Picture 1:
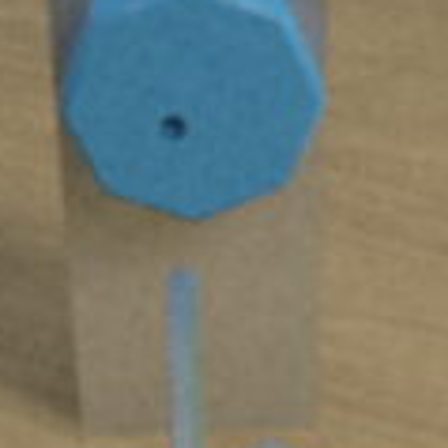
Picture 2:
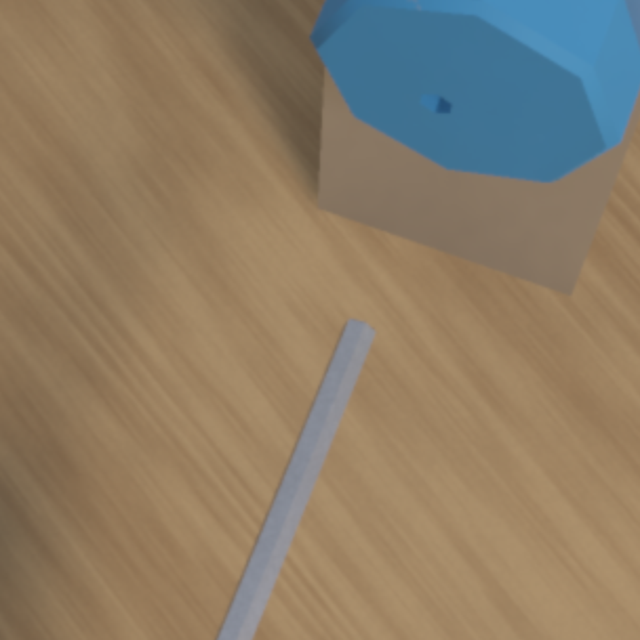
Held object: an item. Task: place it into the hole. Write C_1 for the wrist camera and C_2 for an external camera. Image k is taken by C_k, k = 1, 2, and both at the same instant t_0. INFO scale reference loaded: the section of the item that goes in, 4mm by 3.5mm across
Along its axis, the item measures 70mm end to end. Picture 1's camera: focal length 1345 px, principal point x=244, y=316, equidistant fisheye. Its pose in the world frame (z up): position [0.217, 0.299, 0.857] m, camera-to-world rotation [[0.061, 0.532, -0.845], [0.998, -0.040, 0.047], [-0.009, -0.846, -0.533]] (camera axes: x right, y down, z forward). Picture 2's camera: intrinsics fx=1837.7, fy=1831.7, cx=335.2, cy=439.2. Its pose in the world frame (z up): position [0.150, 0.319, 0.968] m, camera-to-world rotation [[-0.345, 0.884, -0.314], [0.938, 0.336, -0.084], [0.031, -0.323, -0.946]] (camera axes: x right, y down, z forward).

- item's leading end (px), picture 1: x=182, y=279
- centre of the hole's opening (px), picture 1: x=173, y=128
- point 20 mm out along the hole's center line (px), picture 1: x=175, y=193
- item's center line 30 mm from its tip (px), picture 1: x=186, y=415
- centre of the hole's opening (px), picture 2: x=435, y=103
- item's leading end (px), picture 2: x=360, y=326
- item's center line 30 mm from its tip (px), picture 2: x=266, y=556
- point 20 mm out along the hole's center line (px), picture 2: x=377, y=250
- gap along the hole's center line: 25.5 mm
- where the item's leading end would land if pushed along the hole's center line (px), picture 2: x=432, y=144
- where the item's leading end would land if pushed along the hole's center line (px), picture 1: x=178, y=189
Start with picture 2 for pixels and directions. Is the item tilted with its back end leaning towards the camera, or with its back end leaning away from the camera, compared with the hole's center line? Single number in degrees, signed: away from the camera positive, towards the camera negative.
-1
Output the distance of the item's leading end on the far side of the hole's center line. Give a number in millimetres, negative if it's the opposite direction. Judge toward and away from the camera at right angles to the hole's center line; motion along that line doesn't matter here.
9.4
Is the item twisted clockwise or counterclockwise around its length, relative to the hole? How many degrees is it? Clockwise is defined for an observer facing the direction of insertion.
Can't tell exactly from this view: probably between 31 deg clockwise and 2 deg clockwise. A closer look or another angle would help.
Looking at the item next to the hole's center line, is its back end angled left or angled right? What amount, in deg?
left, 1 deg
